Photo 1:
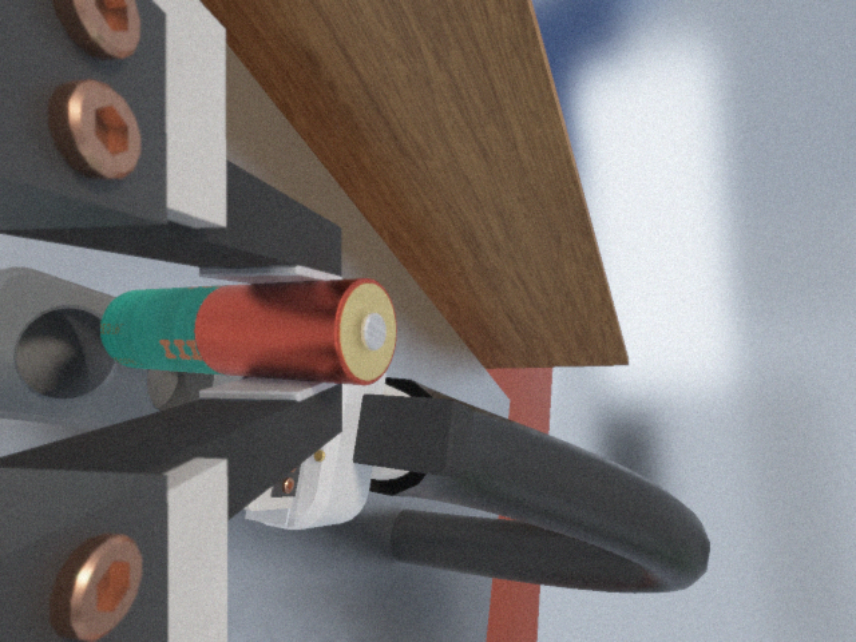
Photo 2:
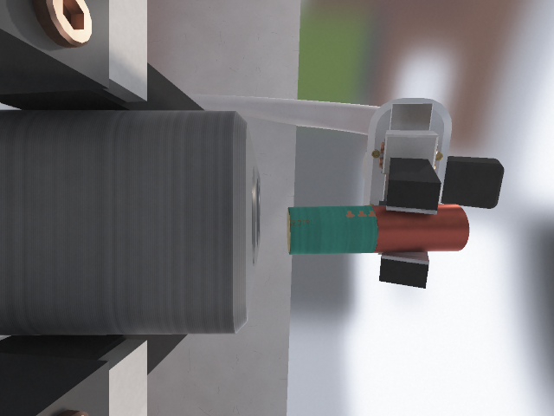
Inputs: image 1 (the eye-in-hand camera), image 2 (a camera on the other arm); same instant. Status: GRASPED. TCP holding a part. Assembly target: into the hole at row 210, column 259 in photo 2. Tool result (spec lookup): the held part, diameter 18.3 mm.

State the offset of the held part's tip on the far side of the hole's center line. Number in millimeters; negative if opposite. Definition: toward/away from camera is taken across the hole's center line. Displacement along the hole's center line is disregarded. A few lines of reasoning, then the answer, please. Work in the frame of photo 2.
Photo 2: tip at x=288, y=230, hole at x=259, y=210
Photo 1: tip at x=140, y=328, hole at x=71, y=353
Let g be the gap along the axis, d the offset away from photo 2's camera, and s the offset downward in photo 2
s ≈ 8.1 mm
In photo 2 it looks 11.1 mm out along the axis: 1.0 g + 0.02 d = 11.1
In photo 1 it looks 12.7 mm out along the axis: 0.44 g - 0.87 d + 0.23 s = 12.7
Solving: g = 11.2 mm, d = -6.8 mm
So: -6.8
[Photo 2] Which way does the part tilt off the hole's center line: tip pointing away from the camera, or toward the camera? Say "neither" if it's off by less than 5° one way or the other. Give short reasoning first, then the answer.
Tip at x=288, y=230
50 mm back along its center line: x=417, y=228
If it were straight, that would be at x=416, y=230
The difference has a component of 0.3 px toward the camera
At about 1.21 px/mm, that's 0.3 / 1.21 = 0.2 mm
Its tail end leans asin(0.2 / 50) = 0° that way
So: neither
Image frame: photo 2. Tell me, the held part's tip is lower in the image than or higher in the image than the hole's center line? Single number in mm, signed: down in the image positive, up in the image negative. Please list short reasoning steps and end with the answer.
Tip at x=288, y=230, hole at x=259, y=210
Gap along the axis ≈ 11.2 mm
Pushed straight in, it lands at x=259, y=230
Its miss has a component of 20.6 px down in the image
Scale that way ≈ 2.53 px/mm
Offset = 20.6 / 2.53 = 8.1 mm
So: 8.1
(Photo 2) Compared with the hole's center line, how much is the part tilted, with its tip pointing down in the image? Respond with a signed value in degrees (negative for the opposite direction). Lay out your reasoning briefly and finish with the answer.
Tip at x=288, y=230
50 mm back along its center line: x=417, y=228
If it were straight, that would be at x=416, y=230
The difference has a component of 2.3 px up in the image
At about 2.59 px/mm, that's 2.3 / 2.59 = 0.9 mm
Its tail end leans asin(0.9 / 50) = 1° that way, so its tip points down in the image
So: 1
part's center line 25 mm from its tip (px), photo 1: x=212, y=329
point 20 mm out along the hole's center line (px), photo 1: x=123, y=354
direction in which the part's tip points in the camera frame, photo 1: [-0.87, 0.01, 0.49]
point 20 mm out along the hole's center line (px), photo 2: x=308, y=210
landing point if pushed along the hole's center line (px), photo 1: x=112, y=329
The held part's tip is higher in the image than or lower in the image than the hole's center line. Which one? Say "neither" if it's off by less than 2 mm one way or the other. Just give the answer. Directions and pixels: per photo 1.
higher
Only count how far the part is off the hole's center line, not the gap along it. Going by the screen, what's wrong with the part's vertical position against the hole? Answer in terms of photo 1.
It's high
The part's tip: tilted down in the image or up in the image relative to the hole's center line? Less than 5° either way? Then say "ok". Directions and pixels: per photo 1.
ok
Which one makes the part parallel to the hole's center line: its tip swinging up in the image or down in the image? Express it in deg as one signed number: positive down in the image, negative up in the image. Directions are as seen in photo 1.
1
